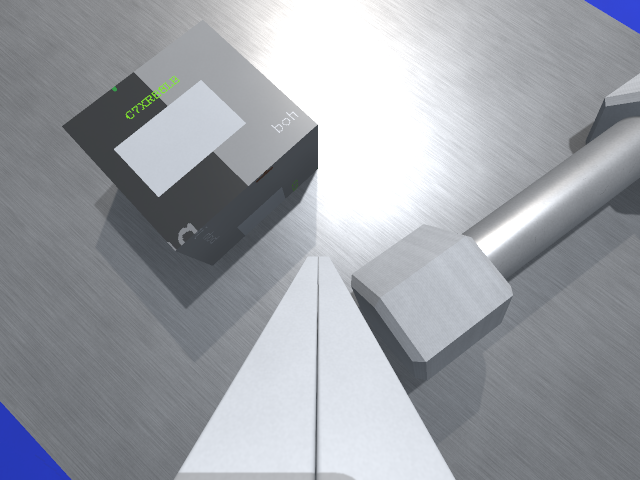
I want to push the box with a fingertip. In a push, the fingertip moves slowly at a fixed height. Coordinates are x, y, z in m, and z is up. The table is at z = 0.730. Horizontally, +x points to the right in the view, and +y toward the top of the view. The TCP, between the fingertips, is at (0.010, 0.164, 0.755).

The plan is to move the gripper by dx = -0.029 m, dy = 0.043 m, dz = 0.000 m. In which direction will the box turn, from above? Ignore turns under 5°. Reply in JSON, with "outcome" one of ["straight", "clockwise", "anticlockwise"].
{"outcome": "anticlockwise"}

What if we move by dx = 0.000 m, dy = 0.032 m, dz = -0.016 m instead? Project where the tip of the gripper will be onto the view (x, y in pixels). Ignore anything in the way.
(318, 204)

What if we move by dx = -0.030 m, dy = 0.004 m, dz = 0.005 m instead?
(239, 256)

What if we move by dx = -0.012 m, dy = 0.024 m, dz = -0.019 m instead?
(291, 223)

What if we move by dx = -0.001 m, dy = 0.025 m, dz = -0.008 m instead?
(316, 214)

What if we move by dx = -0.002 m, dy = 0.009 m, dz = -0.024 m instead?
(314, 256)
